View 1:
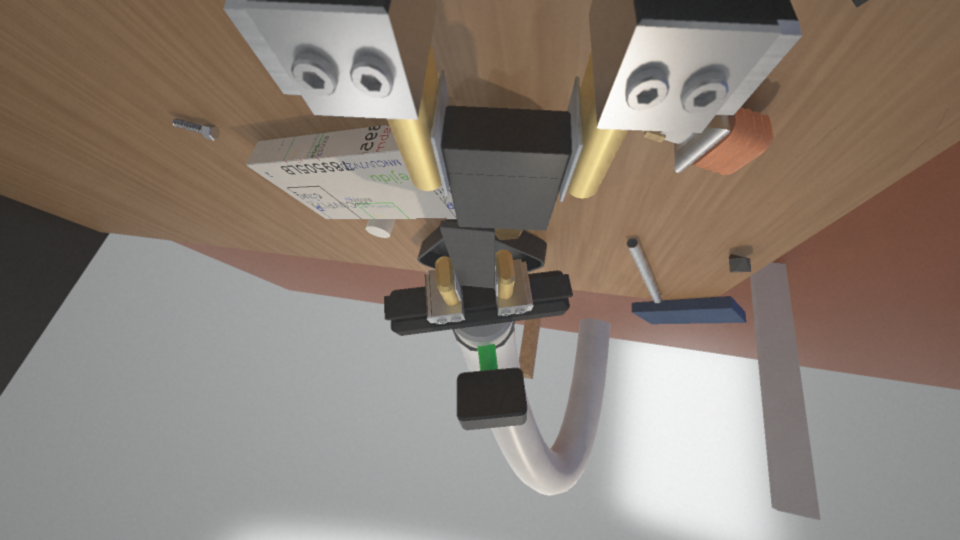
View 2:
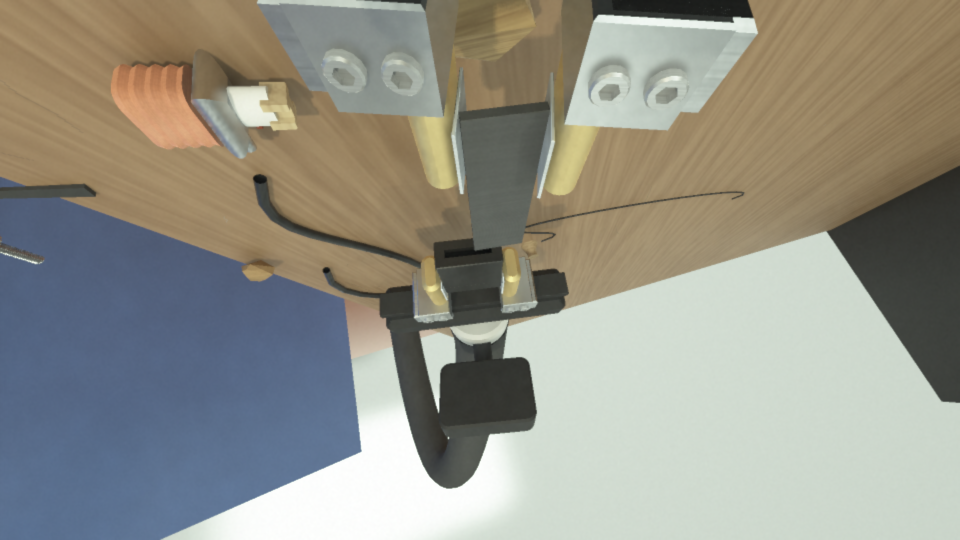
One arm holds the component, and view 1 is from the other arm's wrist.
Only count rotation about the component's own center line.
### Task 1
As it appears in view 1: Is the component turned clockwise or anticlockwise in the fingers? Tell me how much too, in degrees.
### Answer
clockwise, 13°
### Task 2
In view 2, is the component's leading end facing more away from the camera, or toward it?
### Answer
away
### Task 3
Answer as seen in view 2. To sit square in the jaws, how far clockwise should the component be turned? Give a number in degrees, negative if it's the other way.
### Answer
13
